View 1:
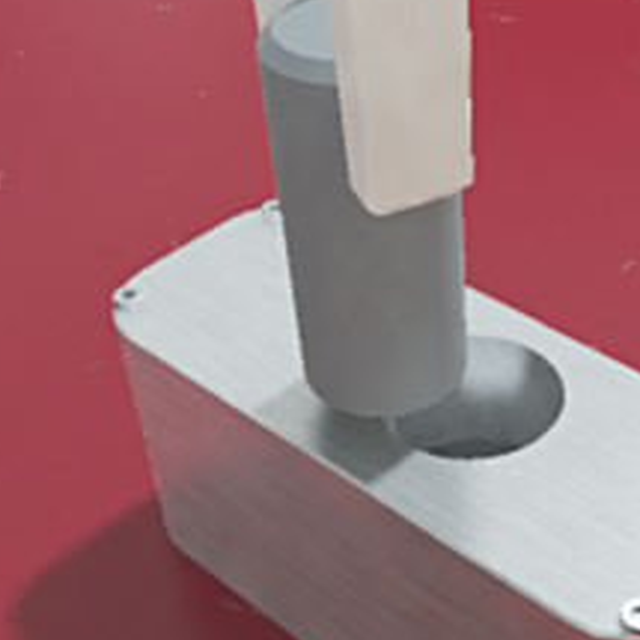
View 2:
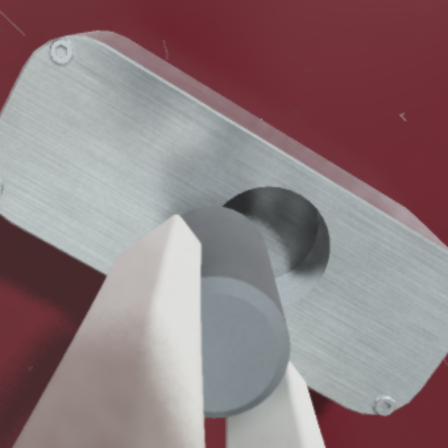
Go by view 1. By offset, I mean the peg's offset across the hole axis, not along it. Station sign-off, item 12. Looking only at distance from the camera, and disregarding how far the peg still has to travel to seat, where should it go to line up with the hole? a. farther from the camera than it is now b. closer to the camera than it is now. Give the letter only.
b
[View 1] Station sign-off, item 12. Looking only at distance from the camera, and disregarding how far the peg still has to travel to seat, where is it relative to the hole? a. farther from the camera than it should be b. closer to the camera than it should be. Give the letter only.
a
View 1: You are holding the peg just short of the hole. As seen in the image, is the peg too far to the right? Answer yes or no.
No
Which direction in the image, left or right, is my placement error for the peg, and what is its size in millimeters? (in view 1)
Left, 11.8 mm
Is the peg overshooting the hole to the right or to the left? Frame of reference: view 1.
left
